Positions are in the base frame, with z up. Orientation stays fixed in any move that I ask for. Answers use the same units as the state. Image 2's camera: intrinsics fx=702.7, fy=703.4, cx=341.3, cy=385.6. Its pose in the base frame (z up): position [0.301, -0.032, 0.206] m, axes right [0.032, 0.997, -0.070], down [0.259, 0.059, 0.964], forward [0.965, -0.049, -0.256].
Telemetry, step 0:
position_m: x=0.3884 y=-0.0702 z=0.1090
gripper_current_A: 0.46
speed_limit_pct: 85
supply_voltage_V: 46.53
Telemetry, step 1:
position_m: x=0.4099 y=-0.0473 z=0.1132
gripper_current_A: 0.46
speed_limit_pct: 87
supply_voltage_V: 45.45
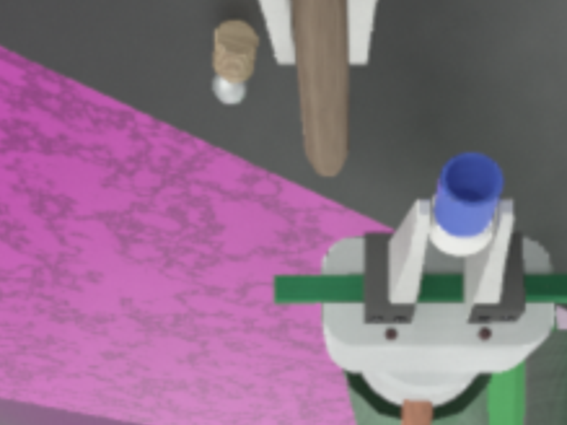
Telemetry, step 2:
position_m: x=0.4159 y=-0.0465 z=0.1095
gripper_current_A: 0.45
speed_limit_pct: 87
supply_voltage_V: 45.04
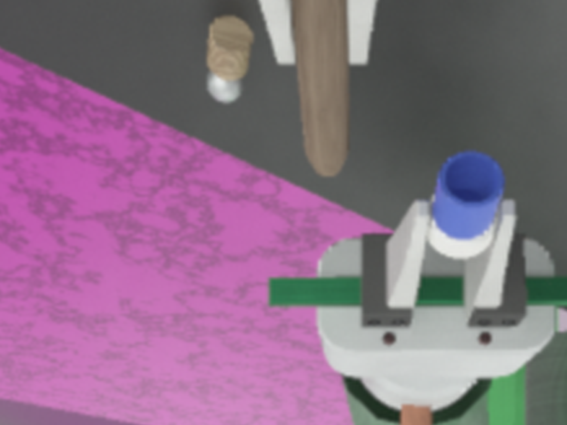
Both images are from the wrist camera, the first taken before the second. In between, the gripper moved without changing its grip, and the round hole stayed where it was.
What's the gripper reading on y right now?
-0.0465
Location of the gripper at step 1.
x=0.4099 y=-0.0473 z=0.1132
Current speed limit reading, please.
87%
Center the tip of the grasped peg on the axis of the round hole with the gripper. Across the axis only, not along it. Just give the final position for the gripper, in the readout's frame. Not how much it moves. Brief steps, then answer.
Now at x=0.4159 y=-0.0465 z=0.1095
Move by x=0.0000 y=0.0345 z=-0.0012
x: 0.4159 + 0.0000 = 0.4159
y: -0.0465 + 0.0345 = -0.0120
z: 0.1095 - 0.0012 = 0.1083
So: x=0.4159 y=-0.0120 z=0.1083
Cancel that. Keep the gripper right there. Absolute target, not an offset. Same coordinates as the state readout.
x=0.4159 y=-0.0465 z=0.1095
